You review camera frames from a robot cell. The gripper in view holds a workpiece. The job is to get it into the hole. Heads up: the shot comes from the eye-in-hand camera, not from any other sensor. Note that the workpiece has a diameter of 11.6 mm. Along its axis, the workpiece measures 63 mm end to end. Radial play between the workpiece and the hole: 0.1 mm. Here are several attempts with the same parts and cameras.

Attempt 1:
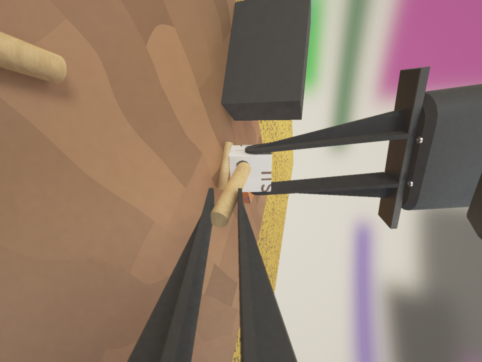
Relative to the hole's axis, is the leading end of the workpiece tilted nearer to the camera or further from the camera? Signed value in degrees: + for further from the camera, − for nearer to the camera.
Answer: -8.6
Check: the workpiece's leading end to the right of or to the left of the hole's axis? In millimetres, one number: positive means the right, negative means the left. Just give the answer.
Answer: 1
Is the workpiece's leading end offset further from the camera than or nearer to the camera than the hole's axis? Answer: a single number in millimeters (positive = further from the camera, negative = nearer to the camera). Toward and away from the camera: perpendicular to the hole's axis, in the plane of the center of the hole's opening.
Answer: 0
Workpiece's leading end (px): (244, 168)
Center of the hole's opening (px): (242, 167)
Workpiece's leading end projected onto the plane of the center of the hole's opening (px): (244, 167)

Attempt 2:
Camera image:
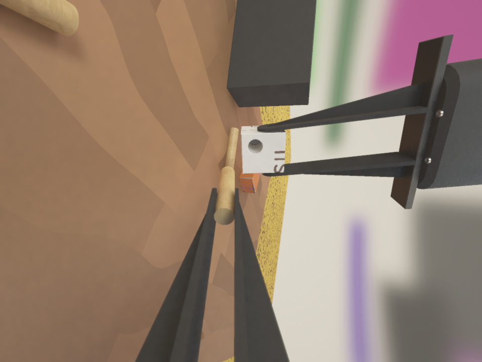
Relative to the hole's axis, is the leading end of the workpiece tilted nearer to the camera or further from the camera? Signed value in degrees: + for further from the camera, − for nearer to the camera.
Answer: -0.1
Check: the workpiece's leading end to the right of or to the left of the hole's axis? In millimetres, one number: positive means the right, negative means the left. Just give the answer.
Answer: -21
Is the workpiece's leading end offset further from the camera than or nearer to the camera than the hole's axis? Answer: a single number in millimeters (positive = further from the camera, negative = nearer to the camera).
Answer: 23
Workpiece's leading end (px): (227, 172)
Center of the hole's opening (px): (255, 146)
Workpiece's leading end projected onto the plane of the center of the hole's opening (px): (228, 171)

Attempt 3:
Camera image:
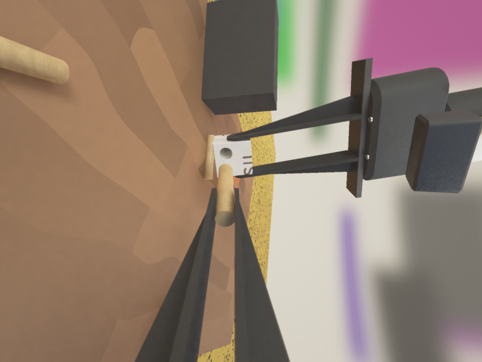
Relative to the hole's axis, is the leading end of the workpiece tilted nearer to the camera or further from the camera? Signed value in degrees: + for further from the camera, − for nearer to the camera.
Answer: -3.6
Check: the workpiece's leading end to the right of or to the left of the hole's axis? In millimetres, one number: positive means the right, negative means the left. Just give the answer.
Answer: 1
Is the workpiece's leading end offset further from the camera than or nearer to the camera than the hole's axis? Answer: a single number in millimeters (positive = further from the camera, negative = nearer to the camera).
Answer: 5
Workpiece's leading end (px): (225, 170)
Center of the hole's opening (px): (225, 153)
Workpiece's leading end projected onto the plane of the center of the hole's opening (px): (226, 159)

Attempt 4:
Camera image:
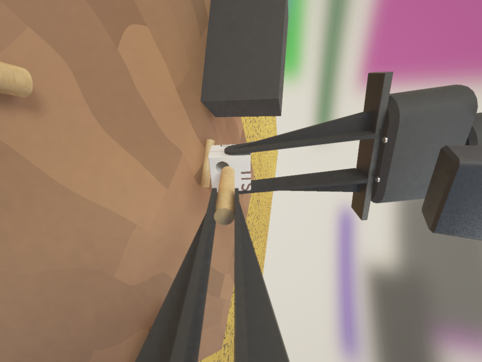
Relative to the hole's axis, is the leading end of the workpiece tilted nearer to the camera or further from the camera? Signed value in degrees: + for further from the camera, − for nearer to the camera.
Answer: 2.0
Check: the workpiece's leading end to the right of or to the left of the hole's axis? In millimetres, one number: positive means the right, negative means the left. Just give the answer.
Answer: 5
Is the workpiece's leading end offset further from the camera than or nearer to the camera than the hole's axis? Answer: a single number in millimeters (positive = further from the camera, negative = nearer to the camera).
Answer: 1
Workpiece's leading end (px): (227, 172)
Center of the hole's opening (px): (222, 168)
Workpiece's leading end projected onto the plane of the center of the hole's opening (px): (228, 170)

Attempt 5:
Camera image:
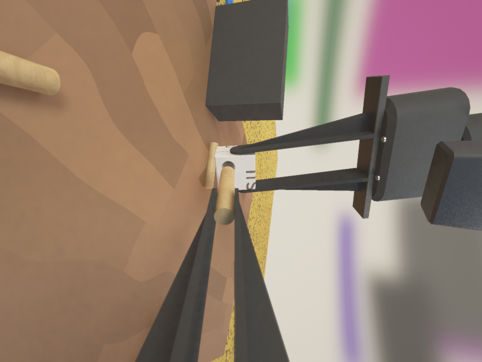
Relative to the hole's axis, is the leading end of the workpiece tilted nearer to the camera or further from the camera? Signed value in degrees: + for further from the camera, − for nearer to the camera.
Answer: 0.0
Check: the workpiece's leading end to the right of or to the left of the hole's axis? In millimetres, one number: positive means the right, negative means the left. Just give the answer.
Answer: 0
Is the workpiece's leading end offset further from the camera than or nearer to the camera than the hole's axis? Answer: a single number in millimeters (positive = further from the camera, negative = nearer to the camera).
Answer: 0
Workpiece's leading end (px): (227, 172)
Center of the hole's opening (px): (228, 167)
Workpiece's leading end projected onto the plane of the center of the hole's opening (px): (228, 167)

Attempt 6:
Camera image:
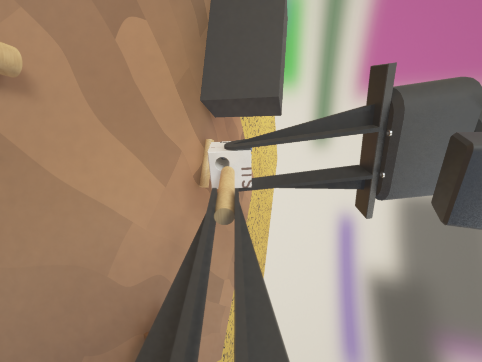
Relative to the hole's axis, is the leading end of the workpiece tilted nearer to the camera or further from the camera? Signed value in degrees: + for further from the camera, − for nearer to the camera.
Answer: 0.0
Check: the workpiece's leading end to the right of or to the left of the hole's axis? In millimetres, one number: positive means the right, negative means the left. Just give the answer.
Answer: 5
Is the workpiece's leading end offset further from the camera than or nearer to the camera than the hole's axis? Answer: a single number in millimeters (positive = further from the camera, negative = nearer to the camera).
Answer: 6
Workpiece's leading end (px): (227, 172)
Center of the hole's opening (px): (222, 164)
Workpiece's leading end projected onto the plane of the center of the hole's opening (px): (227, 171)

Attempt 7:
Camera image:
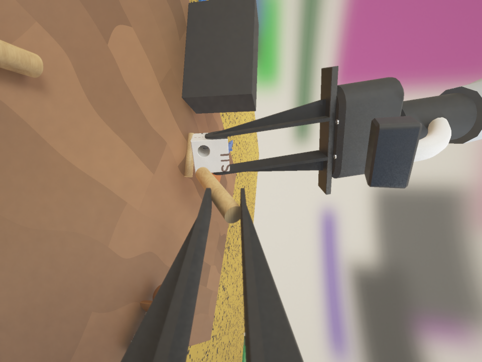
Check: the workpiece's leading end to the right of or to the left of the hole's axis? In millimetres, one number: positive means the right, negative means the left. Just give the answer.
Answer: 2
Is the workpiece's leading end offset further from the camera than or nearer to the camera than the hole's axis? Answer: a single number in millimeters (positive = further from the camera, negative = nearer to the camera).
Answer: 7
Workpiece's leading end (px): (202, 173)
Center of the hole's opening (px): (203, 151)
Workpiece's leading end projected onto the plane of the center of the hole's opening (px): (204, 157)

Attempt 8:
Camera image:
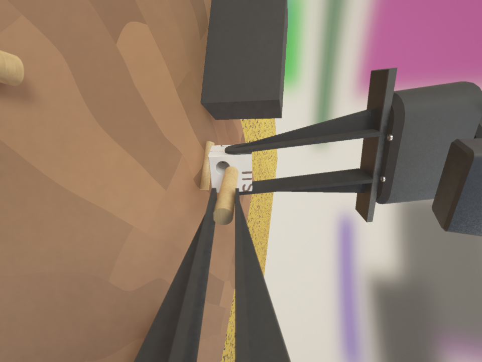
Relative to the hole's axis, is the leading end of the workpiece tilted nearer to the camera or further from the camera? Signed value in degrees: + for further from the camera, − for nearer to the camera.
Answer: -0.4
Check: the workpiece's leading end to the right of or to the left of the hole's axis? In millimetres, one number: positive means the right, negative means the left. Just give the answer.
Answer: 8
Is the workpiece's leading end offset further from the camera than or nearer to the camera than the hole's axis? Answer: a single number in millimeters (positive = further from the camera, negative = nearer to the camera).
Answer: 3
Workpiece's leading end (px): (231, 172)
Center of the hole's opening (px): (222, 168)
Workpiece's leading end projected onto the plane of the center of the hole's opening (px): (231, 172)
